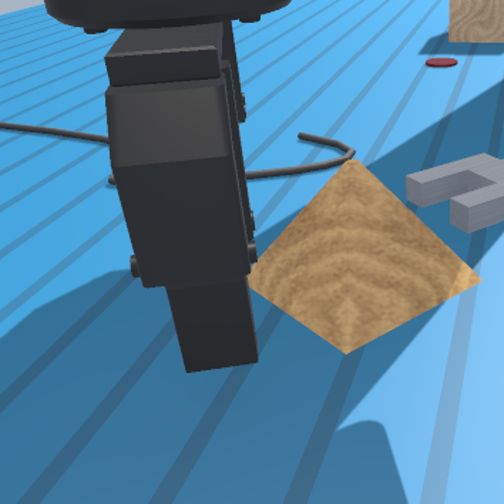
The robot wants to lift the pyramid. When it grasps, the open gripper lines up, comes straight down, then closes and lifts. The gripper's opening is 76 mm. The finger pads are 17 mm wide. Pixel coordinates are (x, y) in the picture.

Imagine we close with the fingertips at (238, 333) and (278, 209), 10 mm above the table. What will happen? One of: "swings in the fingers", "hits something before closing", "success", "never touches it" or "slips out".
slips out
